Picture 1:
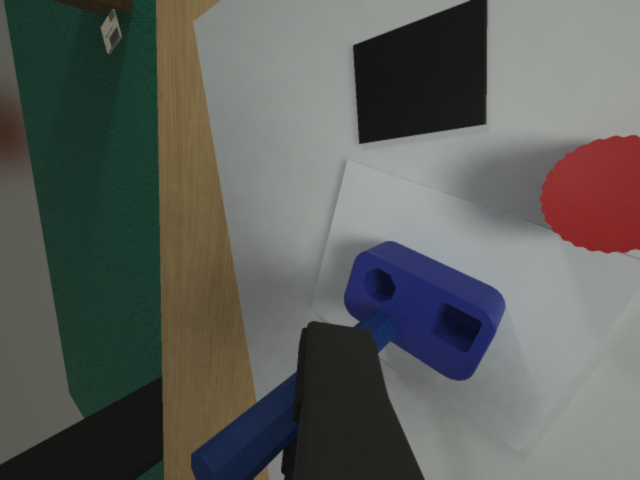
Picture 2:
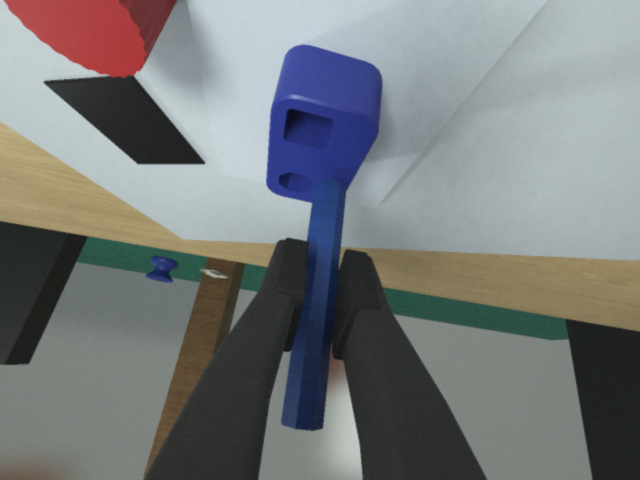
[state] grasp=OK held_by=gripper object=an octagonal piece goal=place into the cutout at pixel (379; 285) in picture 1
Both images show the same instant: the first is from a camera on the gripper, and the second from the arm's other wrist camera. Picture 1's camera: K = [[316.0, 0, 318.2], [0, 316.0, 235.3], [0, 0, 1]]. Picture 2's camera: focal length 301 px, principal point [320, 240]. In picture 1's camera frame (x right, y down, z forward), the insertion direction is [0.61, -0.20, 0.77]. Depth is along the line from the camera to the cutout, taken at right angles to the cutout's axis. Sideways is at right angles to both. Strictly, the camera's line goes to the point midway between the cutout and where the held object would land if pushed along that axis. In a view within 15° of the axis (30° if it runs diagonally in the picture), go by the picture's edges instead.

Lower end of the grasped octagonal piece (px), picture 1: [382, 325]
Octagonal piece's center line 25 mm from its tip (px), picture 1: [350, 353]
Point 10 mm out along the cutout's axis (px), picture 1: [367, 293]
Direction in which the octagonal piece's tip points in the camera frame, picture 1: [0.63, -0.21, 0.75]
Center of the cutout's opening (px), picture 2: [295, 183]
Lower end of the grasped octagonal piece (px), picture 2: [330, 188]
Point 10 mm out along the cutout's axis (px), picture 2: [291, 202]
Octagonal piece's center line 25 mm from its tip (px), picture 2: [323, 244]
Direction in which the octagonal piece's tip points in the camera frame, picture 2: [0.12, -0.93, 0.35]
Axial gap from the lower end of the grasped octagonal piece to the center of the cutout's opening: 4 mm
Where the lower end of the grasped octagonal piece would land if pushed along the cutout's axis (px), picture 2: [331, 180]
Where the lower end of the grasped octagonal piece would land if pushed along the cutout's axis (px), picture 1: [386, 321]
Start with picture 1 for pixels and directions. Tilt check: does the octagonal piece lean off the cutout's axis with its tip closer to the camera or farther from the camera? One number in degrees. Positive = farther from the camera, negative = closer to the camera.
-2
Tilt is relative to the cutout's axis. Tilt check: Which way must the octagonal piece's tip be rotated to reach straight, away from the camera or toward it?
The tip must be rotated 2° away from the camera.
